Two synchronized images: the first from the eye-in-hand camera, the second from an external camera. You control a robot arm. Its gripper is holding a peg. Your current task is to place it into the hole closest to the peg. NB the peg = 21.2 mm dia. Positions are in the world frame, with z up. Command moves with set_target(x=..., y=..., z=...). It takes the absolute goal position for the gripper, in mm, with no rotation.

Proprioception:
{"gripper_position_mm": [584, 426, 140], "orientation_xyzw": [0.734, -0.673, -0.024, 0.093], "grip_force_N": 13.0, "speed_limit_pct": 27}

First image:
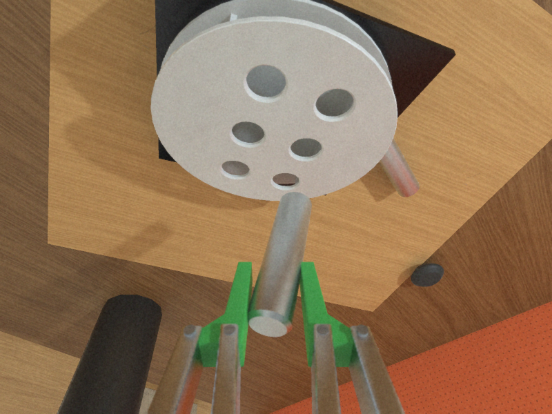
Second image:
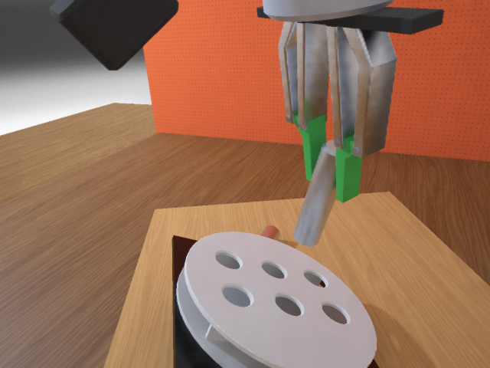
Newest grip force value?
13.0 N
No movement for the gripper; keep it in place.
set_target(x=584, y=426, z=140)
